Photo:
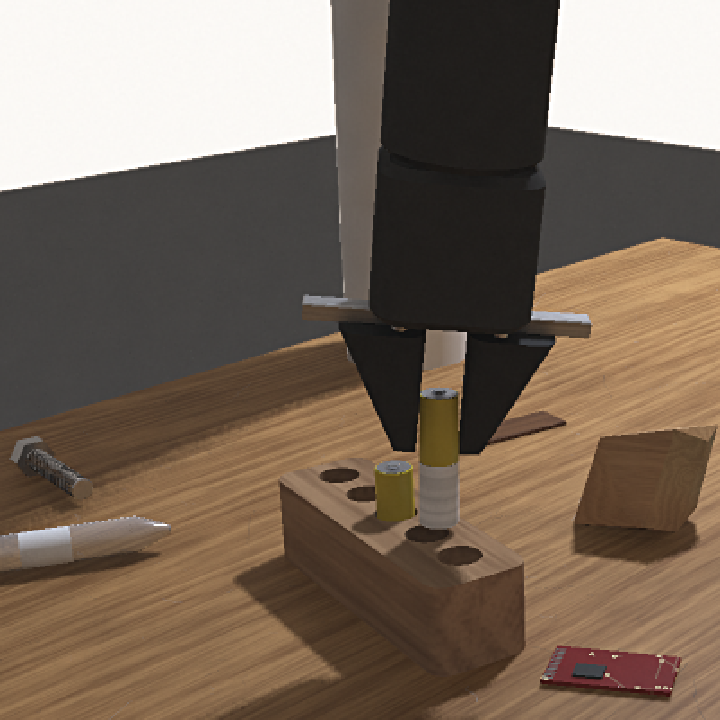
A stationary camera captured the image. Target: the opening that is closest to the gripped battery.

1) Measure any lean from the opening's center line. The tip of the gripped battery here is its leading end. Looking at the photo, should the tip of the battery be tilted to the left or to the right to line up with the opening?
To the right.

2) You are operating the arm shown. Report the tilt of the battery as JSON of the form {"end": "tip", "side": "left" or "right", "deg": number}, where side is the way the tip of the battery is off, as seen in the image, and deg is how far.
{"end": "tip", "side": "left", "deg": 2}

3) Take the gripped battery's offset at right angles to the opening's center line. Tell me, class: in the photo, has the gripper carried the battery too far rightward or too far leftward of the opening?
It has carried it too far rightward.
